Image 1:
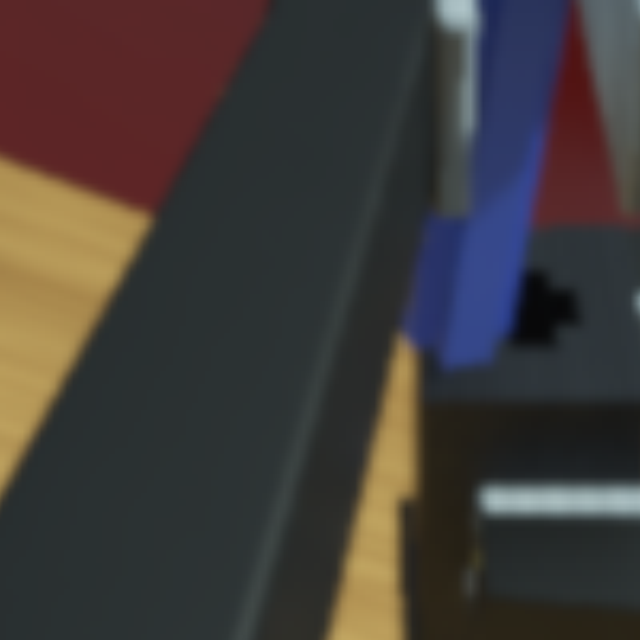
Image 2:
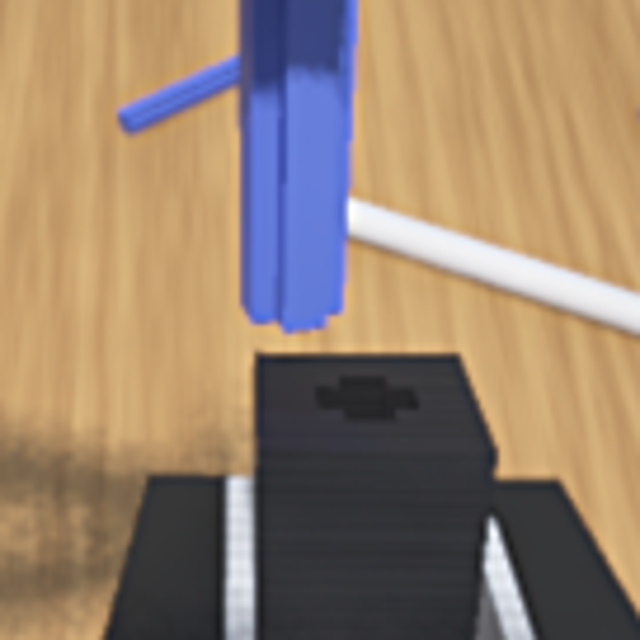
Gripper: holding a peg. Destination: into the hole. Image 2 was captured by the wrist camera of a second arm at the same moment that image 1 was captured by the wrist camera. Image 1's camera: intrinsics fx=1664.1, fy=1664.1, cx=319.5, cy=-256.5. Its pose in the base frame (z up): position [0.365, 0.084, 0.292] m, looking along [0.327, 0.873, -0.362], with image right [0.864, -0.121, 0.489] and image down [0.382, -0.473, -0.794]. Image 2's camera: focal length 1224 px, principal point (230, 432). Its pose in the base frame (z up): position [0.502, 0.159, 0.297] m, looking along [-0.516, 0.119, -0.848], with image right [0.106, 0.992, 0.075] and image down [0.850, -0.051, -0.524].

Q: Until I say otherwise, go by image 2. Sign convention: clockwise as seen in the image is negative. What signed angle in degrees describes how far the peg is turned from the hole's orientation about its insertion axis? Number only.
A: 15.3

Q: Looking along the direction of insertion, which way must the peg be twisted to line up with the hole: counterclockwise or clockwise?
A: clockwise

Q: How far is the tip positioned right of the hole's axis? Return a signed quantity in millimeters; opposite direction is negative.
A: -7.0

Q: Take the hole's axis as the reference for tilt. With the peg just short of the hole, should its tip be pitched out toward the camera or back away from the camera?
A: Out toward the camera

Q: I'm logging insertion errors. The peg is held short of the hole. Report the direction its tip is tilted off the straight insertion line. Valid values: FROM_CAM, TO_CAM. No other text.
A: FROM_CAM

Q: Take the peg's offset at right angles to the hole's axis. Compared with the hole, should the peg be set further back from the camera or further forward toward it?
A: Further forward

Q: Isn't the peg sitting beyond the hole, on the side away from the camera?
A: Yes
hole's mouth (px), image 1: (528, 308)
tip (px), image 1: (450, 326)
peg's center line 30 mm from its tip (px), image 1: (496, 38)
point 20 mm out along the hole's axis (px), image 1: (537, 130)
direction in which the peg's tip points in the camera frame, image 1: [-0.07, 0.87, 0.49]
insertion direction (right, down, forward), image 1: [0.03, 0.88, 0.48]
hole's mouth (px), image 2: (366, 398)
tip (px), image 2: (290, 312)
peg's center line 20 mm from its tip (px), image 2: (295, 90)
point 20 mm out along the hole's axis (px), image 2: (381, 168)
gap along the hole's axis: 5.0 mm
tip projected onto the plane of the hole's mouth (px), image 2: (289, 363)
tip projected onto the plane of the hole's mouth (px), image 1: (449, 368)
